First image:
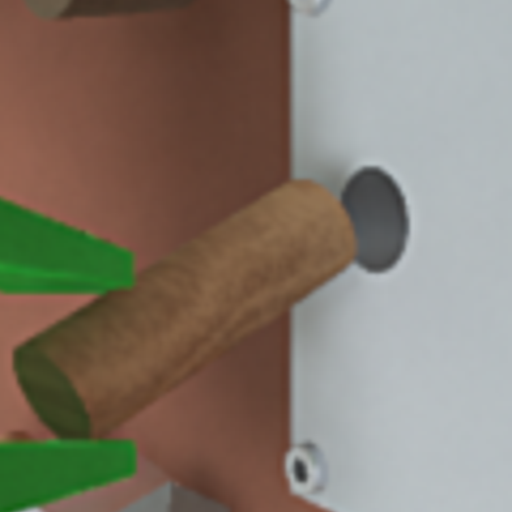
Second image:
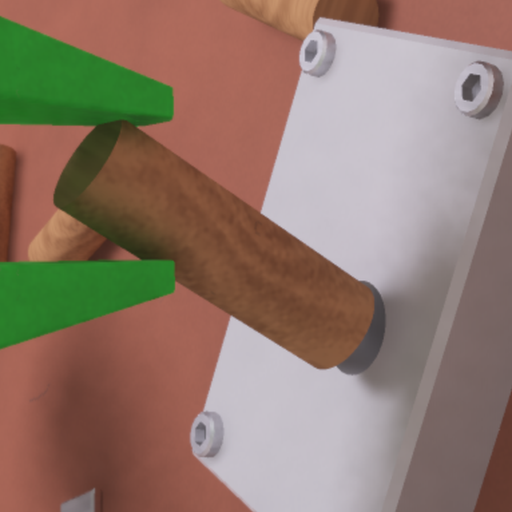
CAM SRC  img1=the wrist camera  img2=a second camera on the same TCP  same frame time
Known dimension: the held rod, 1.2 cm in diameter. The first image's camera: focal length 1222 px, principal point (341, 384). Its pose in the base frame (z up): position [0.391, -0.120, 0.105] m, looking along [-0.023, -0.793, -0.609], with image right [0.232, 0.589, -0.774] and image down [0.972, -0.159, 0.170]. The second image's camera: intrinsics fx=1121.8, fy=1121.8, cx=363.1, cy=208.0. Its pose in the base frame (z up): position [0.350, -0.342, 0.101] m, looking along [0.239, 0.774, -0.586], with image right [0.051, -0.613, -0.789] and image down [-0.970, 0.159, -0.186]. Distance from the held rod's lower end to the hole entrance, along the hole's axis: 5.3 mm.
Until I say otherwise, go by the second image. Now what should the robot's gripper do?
Tilt the held rod's tail end 21° down in the image, pivoting on its tip. Shift the held rod 4 mm away from the camera. Then slide it straight in.
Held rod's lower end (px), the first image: (316, 226)
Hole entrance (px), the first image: (372, 220)
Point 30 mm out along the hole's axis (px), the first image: (144, 247)
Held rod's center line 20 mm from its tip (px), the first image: (189, 309)
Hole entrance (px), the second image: (355, 327)
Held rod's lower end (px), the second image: (340, 326)
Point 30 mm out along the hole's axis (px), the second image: (147, 295)
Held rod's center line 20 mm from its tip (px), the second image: (216, 245)
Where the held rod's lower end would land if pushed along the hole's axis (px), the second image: (373, 331)
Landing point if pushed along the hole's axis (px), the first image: (352, 222)
